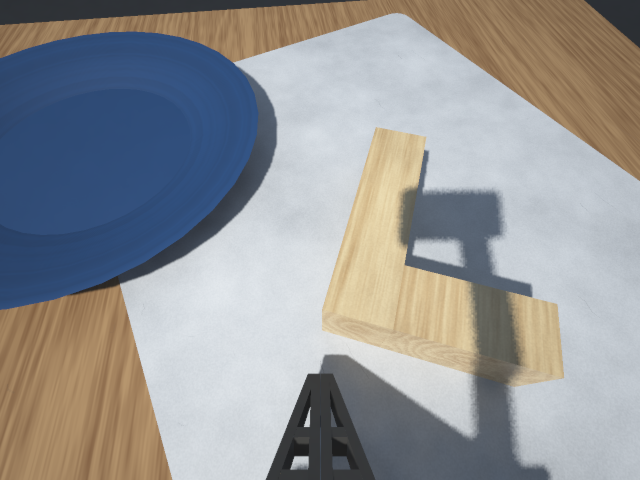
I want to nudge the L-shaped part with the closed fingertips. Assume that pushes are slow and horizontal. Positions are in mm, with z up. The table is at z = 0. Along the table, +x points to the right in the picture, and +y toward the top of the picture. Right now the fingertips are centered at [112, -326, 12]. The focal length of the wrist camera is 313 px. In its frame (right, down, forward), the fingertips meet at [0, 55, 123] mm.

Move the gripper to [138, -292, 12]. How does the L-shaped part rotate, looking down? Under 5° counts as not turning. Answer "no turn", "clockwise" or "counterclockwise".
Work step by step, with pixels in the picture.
The push goes from [320, 380] to [377, 297].
In the picture, it goes mostly up.
The center of mass is at [403, 259].
The push's line passes through the center of mass.
Pushing up, through the center of mass, slides it with almost no turn.
Answer: no turn
